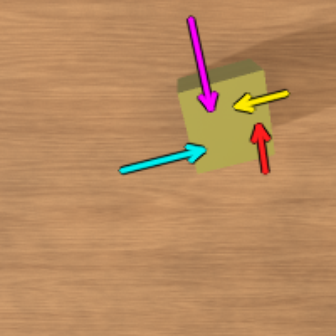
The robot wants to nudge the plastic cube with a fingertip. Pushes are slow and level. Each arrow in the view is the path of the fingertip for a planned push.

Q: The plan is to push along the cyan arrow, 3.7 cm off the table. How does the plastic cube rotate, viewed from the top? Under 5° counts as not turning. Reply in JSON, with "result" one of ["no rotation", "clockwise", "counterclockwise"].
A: {"result": "counterclockwise"}

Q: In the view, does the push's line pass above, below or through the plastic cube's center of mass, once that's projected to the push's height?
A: Below it

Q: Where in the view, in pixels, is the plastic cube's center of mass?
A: (224, 115)

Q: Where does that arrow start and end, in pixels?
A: From (122, 170) to (202, 150)
